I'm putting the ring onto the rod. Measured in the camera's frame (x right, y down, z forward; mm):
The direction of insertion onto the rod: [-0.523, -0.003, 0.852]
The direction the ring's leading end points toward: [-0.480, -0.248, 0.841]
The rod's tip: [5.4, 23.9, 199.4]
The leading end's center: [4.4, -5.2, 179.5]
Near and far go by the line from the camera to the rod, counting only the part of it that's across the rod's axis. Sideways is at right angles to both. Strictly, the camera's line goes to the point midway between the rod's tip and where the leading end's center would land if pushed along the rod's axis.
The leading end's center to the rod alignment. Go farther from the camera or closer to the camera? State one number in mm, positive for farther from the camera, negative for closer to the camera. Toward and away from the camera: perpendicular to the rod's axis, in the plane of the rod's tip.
13.9

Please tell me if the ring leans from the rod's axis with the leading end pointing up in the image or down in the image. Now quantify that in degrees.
up, 14 degrees

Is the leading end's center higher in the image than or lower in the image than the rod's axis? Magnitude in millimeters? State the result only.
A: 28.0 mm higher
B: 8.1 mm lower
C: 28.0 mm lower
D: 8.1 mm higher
A
